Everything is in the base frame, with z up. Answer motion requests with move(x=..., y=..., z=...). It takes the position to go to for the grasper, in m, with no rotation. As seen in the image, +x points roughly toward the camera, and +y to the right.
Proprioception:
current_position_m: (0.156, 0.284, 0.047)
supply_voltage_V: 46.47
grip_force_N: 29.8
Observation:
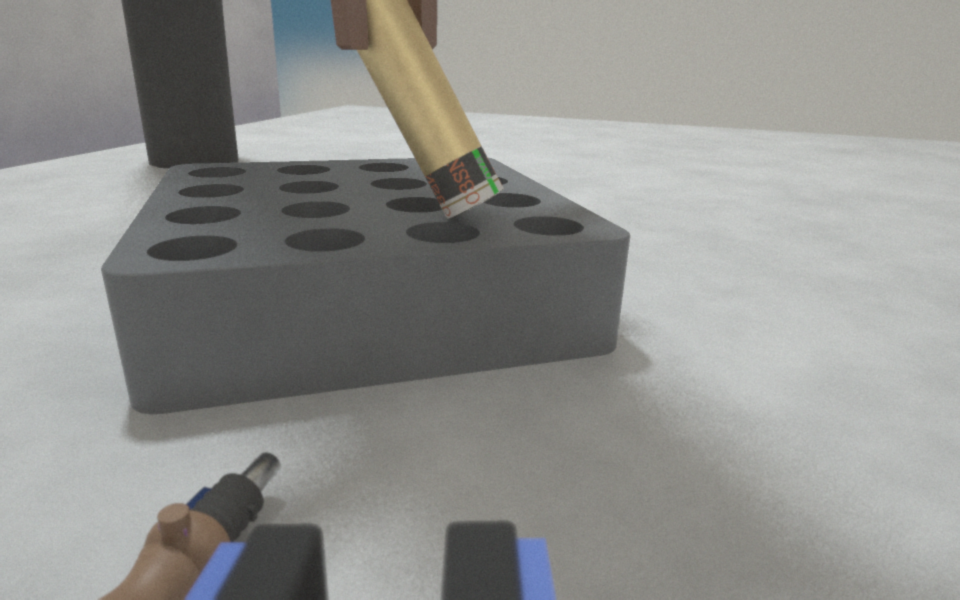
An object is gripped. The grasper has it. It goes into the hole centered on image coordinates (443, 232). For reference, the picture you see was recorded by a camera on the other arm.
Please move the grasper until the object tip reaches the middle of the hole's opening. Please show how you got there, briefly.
Now at (0.156, 0.284, 0.047)
Move by (0.014, -0.011, -0.005)
x: 0.156 + 0.014 = 0.170
y: 0.284 - 0.011 = 0.273
z: 0.047 - 0.005 = 0.042
Answer: move(x=0.170, y=0.273, z=0.042)
